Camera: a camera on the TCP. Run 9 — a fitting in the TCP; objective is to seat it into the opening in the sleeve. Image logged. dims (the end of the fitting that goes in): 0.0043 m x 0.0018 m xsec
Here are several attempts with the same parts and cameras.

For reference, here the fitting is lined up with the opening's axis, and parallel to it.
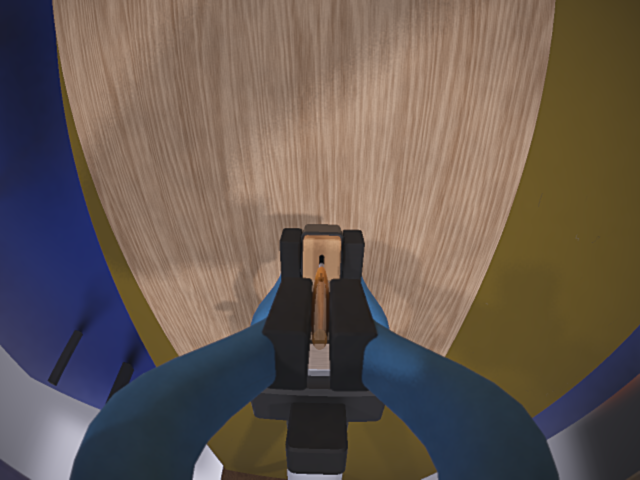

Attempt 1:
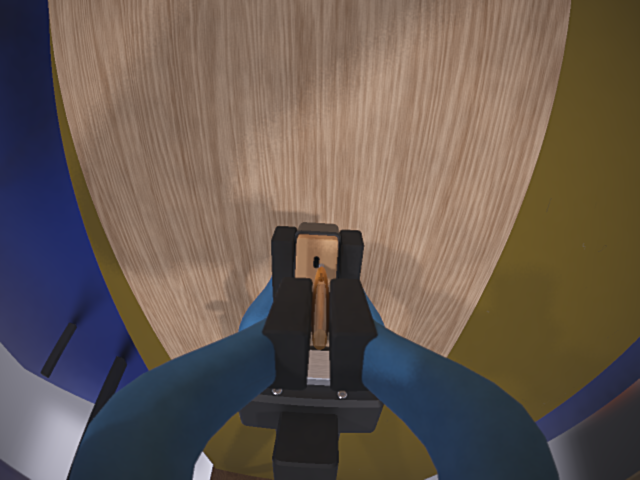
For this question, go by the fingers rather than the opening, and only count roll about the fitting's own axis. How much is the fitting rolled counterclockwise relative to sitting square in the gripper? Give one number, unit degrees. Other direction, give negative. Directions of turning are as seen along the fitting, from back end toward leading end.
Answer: 0

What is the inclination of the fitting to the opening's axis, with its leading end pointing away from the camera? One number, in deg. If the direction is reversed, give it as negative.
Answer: 0

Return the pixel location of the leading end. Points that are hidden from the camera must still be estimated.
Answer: (321, 268)

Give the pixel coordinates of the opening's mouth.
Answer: (316, 262)

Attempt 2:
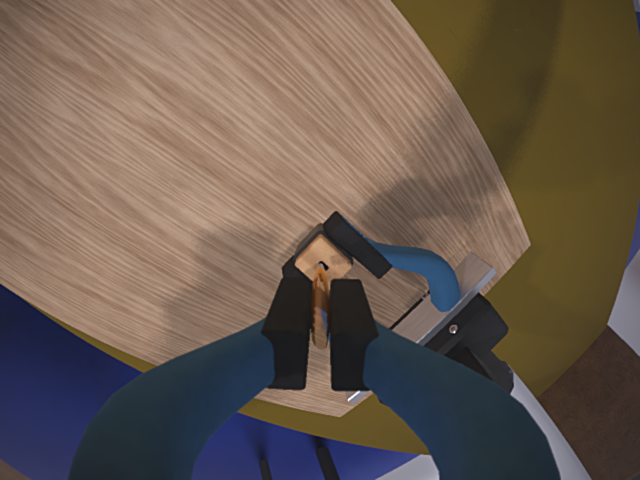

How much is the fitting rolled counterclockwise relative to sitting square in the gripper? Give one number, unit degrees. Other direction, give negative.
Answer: 19

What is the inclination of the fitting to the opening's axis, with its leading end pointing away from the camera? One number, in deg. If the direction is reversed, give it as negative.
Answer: 0

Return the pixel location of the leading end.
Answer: (321, 268)

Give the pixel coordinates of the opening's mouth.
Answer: (323, 265)

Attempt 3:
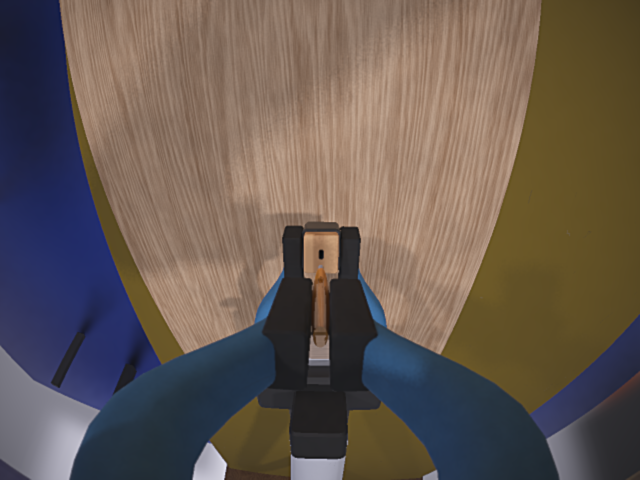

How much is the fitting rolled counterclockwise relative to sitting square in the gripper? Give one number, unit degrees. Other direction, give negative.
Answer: 0

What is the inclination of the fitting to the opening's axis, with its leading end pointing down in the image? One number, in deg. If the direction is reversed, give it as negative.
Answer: 1

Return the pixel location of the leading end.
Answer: (320, 270)

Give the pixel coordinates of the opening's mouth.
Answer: (321, 254)

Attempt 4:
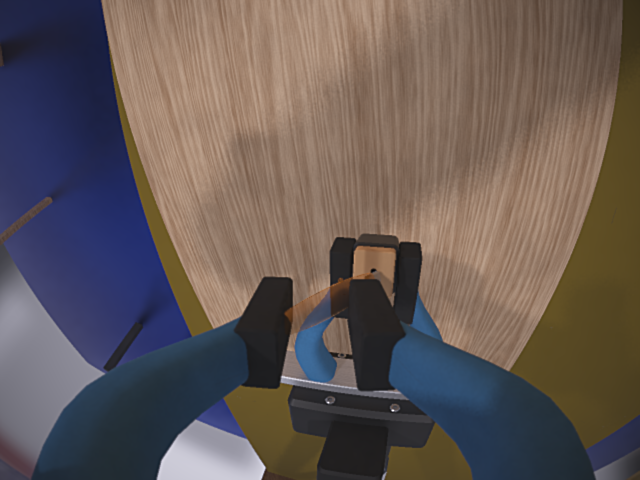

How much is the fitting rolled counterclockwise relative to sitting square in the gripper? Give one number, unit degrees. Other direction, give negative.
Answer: 17

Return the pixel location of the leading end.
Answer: (378, 276)

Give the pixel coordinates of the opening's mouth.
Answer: (373, 274)

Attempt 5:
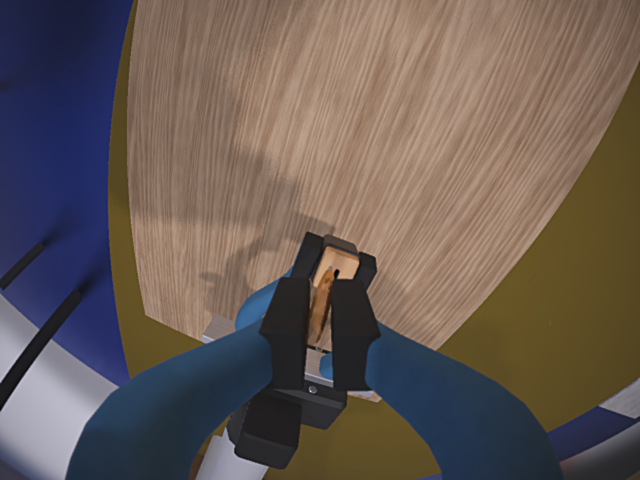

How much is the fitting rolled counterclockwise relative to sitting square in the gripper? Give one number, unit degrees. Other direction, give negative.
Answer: -23

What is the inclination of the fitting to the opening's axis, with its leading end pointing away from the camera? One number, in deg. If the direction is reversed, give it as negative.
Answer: 2

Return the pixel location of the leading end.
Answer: (329, 270)

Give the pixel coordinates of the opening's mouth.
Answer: (336, 274)

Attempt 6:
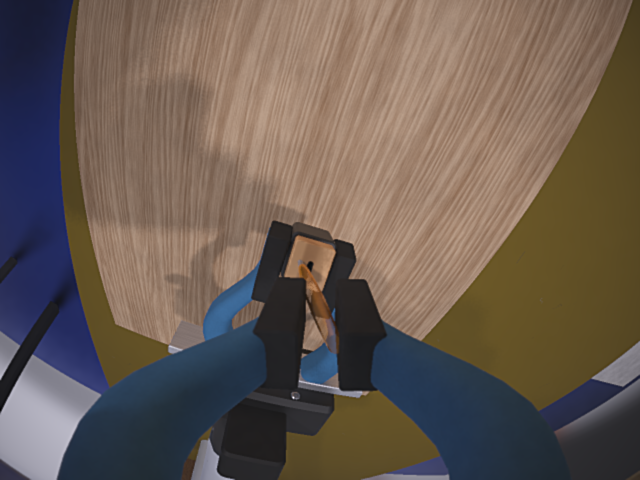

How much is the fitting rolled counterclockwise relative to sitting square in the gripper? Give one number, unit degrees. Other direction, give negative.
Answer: 14

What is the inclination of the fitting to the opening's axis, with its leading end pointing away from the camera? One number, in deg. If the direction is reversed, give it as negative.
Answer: -3

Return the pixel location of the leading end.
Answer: (300, 264)

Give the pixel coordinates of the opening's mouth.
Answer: (309, 267)

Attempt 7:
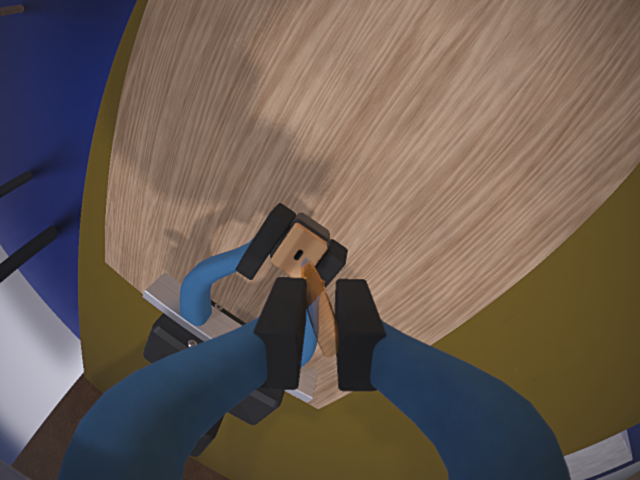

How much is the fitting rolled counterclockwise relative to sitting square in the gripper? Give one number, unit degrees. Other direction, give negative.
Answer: -32

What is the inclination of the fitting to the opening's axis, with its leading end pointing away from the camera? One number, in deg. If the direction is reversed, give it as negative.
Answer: -3

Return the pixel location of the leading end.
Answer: (304, 262)

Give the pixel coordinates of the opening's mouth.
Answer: (298, 255)
